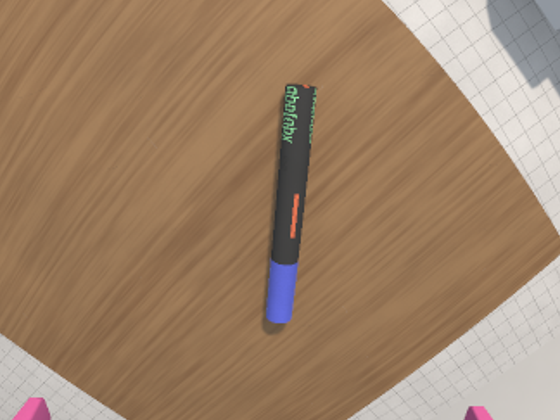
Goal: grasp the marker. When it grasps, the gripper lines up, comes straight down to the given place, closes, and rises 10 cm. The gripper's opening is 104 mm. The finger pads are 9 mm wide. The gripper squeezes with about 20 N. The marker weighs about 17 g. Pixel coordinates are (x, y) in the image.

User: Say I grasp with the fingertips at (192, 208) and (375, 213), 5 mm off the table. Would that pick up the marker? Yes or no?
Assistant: Yes
